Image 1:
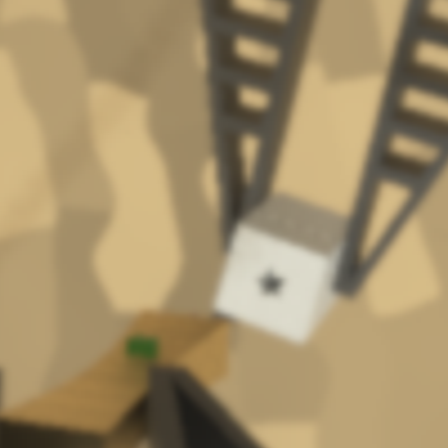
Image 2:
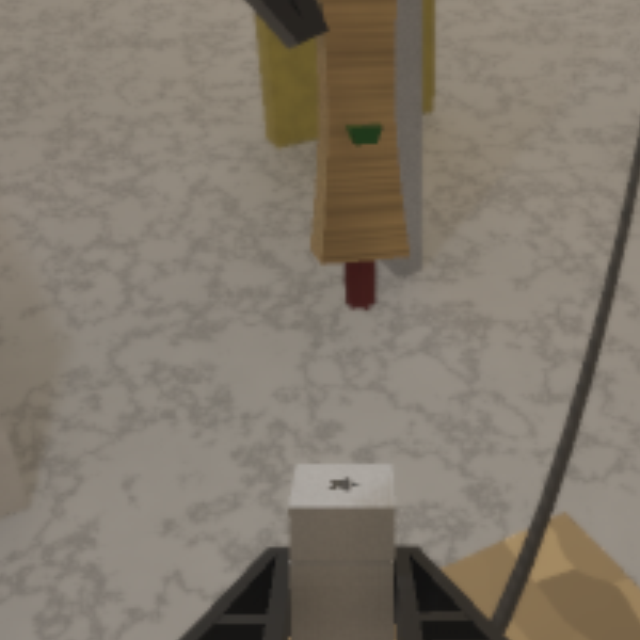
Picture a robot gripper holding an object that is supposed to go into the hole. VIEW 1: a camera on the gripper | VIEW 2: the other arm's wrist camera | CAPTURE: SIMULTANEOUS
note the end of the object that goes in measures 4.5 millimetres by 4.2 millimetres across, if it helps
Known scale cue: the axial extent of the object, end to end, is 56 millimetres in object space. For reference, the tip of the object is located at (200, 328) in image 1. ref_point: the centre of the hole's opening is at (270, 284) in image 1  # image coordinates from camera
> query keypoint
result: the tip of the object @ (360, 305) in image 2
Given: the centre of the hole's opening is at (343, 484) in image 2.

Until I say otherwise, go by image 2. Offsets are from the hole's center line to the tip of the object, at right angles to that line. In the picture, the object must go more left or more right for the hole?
More left
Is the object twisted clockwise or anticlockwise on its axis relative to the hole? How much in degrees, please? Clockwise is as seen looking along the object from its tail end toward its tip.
Unclear from this view: probably between 3.0 degrees anticlockwise and 43.0 degrees anticlockwise. A closer look or another angle would help.
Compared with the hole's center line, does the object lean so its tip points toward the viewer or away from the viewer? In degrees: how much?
6.1 degrees away
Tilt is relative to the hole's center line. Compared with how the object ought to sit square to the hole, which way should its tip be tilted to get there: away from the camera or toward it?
Toward it
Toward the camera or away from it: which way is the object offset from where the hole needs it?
Toward
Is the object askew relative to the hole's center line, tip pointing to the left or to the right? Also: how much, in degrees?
1.3 degrees right
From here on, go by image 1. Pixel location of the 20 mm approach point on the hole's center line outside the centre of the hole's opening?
(232, 325)
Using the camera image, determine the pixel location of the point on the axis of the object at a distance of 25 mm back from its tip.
(143, 377)
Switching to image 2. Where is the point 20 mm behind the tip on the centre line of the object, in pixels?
(357, 166)
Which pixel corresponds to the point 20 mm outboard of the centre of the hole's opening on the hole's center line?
(342, 358)
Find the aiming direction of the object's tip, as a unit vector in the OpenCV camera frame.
[0.01, 0.93, 0.36]
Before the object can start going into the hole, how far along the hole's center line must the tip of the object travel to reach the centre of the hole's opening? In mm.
28.4 mm
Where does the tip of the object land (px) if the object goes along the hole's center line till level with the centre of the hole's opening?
(359, 488)
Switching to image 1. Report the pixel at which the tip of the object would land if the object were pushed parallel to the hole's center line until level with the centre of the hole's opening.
(258, 269)
